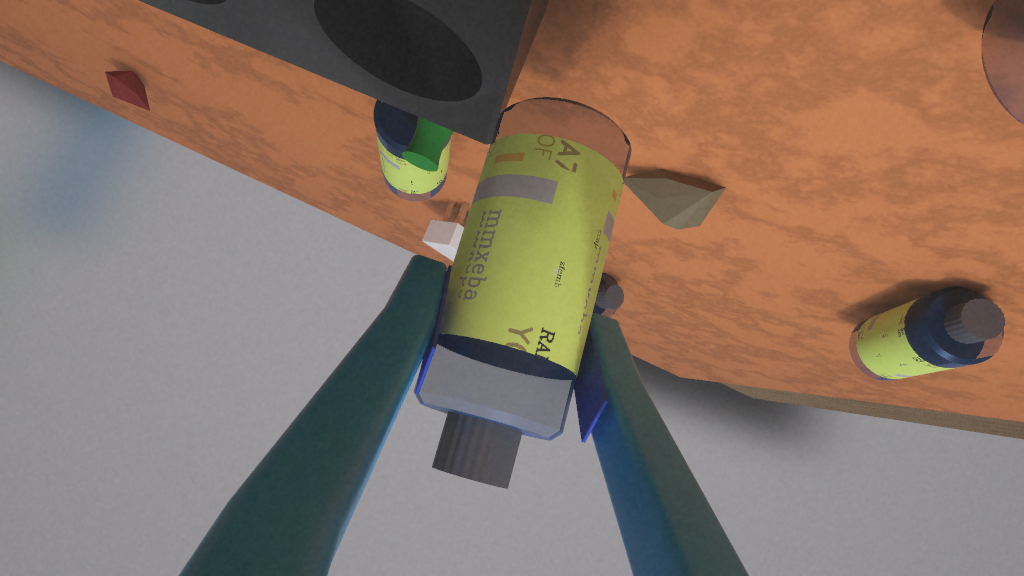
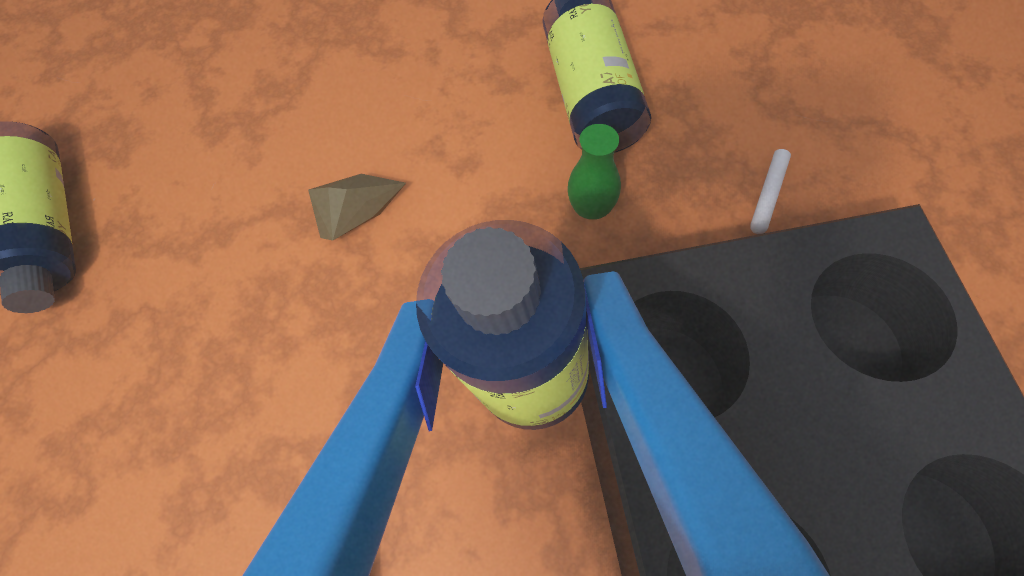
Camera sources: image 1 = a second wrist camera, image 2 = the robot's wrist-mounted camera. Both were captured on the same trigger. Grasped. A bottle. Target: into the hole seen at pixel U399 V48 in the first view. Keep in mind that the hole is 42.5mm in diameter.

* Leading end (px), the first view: [565, 133]
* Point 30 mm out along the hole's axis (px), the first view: [349, 158]
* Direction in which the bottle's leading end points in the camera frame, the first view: [0.26, -0.93, 0.26]
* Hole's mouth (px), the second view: [677, 354]
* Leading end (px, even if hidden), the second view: [532, 373]
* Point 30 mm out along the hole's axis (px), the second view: [698, 317]
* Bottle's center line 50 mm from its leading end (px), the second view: [512, 326]
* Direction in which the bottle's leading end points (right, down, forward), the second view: [0.12, 0.34, 0.93]
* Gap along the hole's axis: 2.6 mm
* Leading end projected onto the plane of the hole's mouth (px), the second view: [533, 376]
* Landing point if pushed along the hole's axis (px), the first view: [569, 124]

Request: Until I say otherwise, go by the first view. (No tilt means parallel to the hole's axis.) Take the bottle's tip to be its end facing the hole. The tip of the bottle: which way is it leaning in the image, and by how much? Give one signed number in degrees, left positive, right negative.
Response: 4°

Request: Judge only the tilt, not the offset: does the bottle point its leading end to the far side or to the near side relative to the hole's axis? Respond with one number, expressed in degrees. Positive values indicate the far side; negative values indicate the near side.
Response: +4

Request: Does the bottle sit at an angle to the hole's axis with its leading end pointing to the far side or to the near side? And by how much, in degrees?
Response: Far side, 4°

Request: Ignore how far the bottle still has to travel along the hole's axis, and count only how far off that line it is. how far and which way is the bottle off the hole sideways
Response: 44.5 mm right

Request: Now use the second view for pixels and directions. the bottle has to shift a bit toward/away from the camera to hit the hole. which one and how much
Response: away, 18.8 mm

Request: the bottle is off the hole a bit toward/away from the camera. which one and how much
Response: toward, 18.8 mm

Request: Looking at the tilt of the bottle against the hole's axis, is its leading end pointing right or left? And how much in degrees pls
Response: Right, 2°
